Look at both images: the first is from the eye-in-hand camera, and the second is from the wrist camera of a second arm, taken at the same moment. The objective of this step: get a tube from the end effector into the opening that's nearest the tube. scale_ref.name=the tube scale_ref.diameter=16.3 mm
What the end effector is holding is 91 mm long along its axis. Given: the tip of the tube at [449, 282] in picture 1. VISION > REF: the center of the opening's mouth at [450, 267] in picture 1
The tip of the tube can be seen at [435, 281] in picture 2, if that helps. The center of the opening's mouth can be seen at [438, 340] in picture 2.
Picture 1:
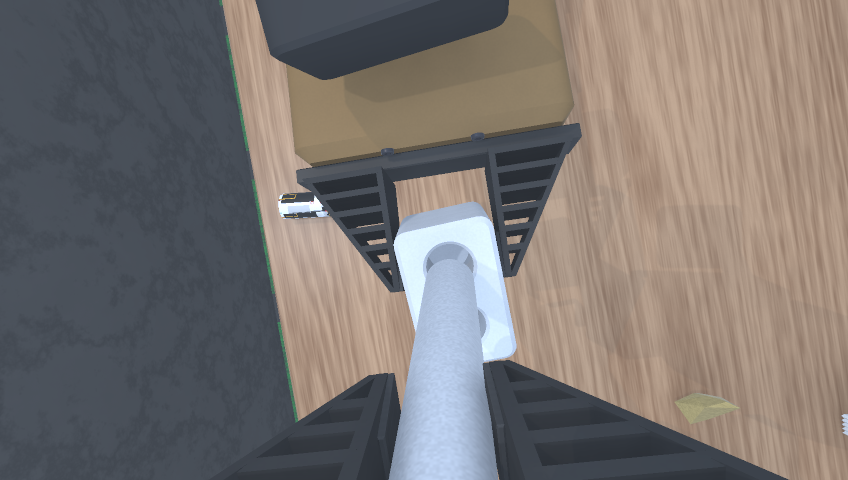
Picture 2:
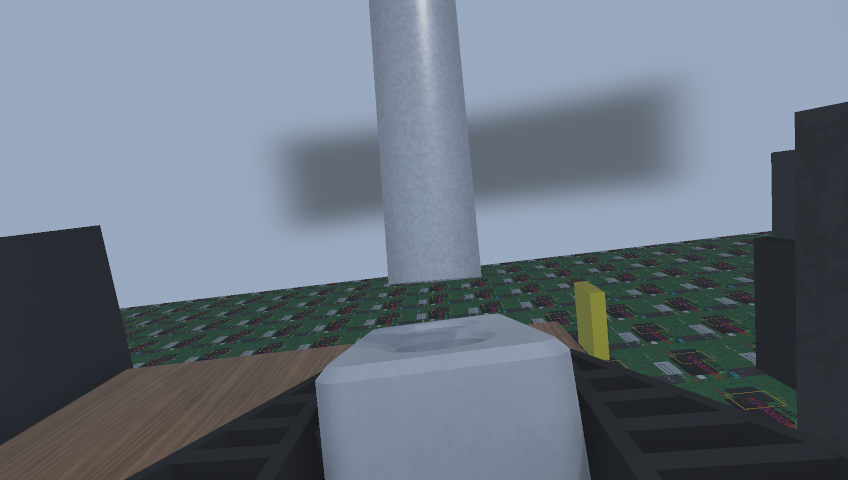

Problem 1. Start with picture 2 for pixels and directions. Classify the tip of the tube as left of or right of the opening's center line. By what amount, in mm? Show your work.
Tip at [435, 281], opening at [438, 340]
Gap along the axis ≈ 10.0 mm
Pushed straight in, it lands at [442, 338]
Its miss has a component of 4.5 px right
Scale that way ≈ 5.86 px/mm
Offset = 4.5 / 5.86 = 0.8 mm
Final answer: right, 0.8 mm

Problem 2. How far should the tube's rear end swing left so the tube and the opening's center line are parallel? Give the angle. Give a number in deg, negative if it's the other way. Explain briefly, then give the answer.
Tip at [435, 281]
50 mm back along its center line: [413, 15]
If it were straight, that would be at [400, 15]
The difference has a component of 12.8 px right
At about 5.33 px/mm, that's 12.8 / 5.33 = 2.4 mm
Its rear end leans asin(2.4 / 50) = 3° that way, so its tip points left
Final answer: 3

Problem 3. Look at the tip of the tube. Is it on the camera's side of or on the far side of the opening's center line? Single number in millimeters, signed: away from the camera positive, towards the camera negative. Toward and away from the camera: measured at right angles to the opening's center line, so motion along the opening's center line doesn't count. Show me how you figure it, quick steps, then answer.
Picture 2: tip at [435, 281], opening at [438, 340]
Picture 1: tip at [449, 282], opening at [450, 267]
Let g be the gap along the axis, d the offset away from picture 2's camera, and s the offset to the right in picture 2
s ≈ 0.8 mm
In picture 2 it looks 10.2 mm out along the axis: 0.99 g + 0.13 d = 10.2
In picture 1 it looks 4.7 mm out along the axis: 0.32 g + 0.94 d + 0.1 s = 4.7
Solving: g = 10.1 mm, d = 1.5 mm
Final answer: 1.5

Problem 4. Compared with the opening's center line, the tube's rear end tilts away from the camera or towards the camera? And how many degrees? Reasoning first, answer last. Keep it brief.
If it were straight, the tube would be seen about 90° from end-on
It's seen about 91° from end-on
Its rear end leans 91 - 90 = 1° away from the camera, so its tip points towards the camera
Final answer: away, 1°
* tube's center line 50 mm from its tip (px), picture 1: [447, 365]
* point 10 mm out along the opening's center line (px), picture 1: [451, 277]
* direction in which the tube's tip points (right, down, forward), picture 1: [0.08, -0.28, 0.96]
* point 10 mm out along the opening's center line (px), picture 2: [430, 281]
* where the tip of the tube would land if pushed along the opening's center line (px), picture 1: [448, 272]

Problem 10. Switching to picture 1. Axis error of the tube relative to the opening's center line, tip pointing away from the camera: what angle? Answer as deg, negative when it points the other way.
-1
